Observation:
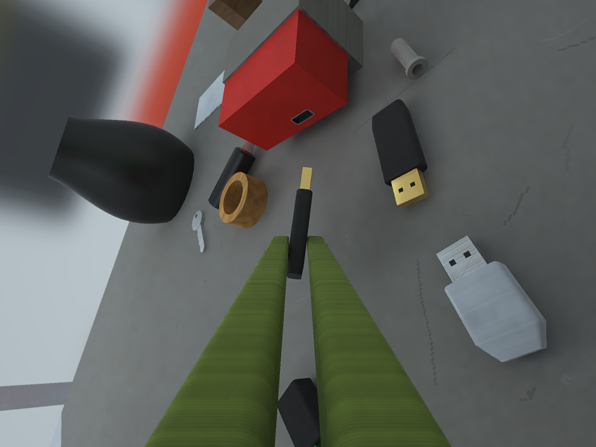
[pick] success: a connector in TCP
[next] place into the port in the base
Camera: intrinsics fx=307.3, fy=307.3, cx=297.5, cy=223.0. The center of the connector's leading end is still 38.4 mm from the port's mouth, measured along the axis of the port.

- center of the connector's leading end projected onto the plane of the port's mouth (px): [311, 105]
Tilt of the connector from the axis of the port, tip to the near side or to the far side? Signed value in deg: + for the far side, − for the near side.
+0.1
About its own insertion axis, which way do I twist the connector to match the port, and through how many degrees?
Clockwise, through 42.7 degrees.
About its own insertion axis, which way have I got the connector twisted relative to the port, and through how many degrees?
Counterclockwise, through 42.7 degrees.
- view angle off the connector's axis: 62.7 deg
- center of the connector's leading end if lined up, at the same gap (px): [298, 181]
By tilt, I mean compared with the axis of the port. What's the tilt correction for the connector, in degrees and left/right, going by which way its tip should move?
3.9° left
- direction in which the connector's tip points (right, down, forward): [0.13, -0.94, 0.31]
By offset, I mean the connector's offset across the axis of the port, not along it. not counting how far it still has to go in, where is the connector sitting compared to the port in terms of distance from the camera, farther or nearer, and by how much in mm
nearer, 10.1 mm
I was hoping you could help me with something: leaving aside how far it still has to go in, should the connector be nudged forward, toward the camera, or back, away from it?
back
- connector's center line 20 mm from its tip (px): [302, 212]
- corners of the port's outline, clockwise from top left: [291, 120], [307, 109], [313, 114], [297, 124]
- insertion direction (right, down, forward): [0.06, -0.95, 0.31]
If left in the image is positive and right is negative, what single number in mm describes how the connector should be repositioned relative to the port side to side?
+4.2 mm
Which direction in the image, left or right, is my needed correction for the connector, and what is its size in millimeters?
Left, 4.2 mm
